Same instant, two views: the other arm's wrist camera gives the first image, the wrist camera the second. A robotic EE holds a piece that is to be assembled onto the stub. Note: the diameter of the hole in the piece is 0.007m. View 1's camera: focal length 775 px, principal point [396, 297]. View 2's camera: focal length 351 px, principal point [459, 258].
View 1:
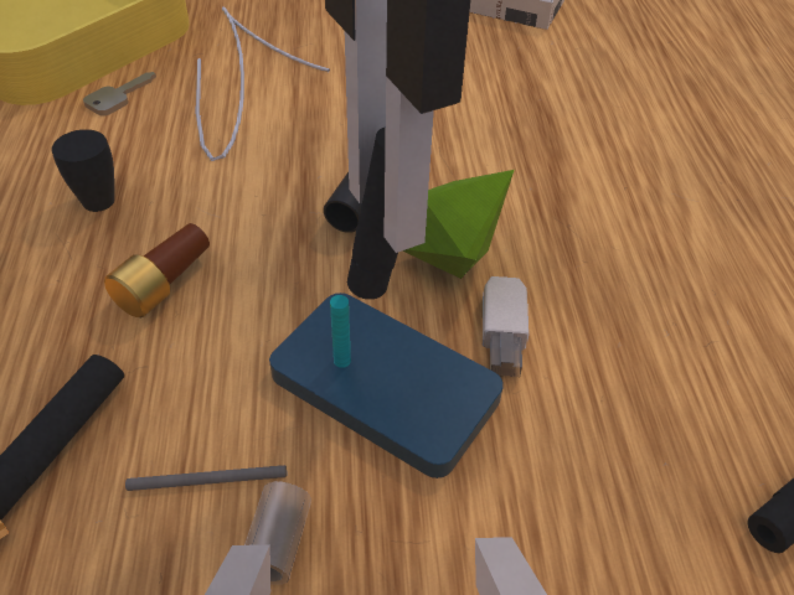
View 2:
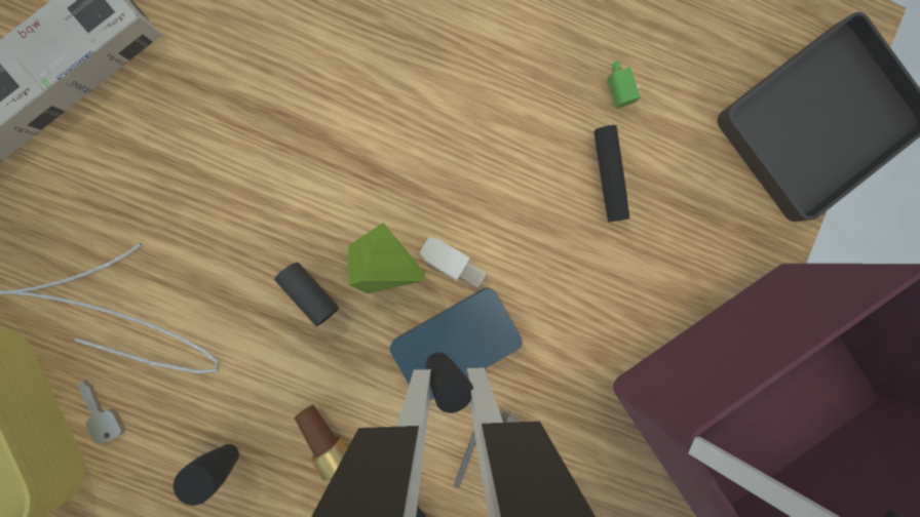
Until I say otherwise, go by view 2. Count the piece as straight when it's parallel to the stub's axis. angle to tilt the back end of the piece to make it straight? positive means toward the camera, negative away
-7°
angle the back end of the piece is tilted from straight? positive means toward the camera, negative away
+7°
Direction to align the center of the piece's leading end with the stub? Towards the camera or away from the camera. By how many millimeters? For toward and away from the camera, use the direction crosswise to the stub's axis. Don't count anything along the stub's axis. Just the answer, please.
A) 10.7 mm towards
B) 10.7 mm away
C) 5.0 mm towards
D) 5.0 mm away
B
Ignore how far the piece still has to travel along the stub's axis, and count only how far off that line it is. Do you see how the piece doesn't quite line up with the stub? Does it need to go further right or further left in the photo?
It needs to go further right.
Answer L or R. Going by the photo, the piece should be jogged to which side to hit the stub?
R
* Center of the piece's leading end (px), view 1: [367, 283]
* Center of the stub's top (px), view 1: [339, 301]
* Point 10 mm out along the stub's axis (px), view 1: [338, 282]
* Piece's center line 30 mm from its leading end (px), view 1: [381, 224]
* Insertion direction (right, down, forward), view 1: [-0.02, 0.67, 0.74]
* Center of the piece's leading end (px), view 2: [438, 365]
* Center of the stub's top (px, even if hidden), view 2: [438, 381]
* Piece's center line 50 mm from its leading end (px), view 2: [449, 386]
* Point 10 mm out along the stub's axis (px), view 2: [438, 388]
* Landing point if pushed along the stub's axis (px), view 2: [438, 363]
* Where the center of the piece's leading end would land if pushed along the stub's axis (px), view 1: [367, 291]
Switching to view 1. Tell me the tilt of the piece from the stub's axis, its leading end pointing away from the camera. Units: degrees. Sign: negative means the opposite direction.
4
